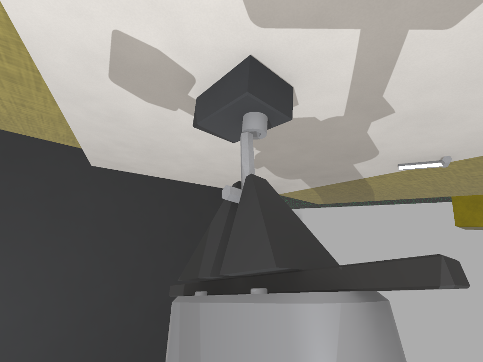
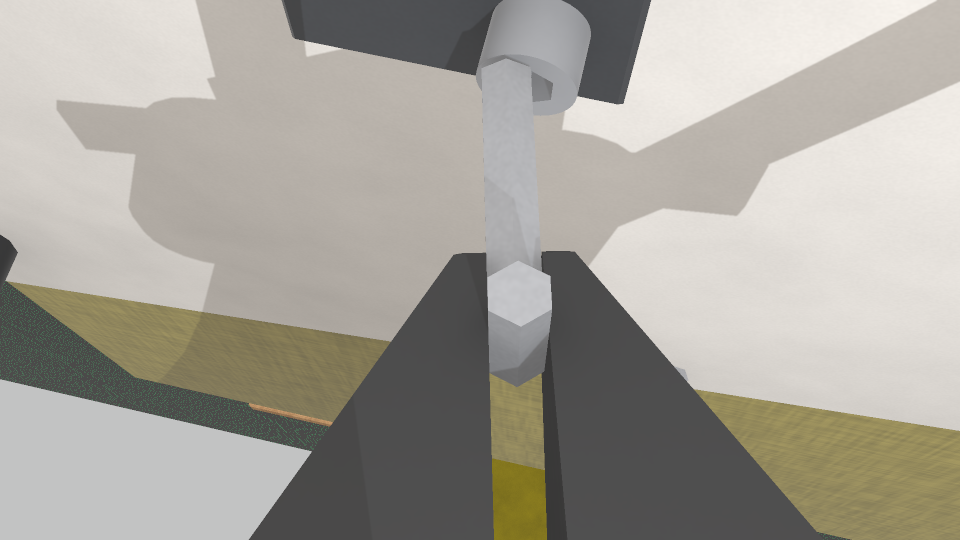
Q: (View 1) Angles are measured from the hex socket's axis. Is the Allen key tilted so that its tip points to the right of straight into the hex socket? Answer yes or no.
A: no
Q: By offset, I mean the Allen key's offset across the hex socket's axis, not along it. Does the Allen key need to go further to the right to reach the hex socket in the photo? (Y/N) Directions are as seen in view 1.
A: Y
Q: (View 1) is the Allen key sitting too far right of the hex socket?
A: no
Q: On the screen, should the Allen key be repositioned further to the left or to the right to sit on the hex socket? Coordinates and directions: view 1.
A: It should be repositioned further to the right.
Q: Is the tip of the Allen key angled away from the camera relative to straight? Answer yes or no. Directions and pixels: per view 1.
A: yes
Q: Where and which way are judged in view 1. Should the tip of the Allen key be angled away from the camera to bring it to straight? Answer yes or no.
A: no
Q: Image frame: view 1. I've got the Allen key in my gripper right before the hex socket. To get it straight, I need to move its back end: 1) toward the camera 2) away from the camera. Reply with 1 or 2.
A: 2
